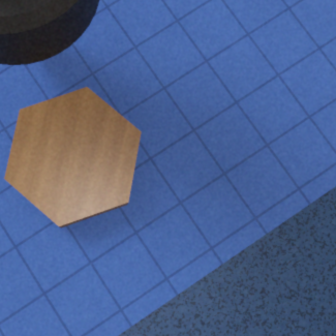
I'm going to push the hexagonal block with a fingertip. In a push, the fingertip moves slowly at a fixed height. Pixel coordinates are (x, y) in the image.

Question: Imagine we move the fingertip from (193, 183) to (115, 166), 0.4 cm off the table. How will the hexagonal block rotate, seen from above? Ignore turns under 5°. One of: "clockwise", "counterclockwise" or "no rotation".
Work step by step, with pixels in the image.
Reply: In the image, it goes mostly left.
The center of mass is at (73, 157).
The push's line passes through the center of mass.
Pushing left, through the center of mass, slides it with almost no turn.
Answer: no rotation
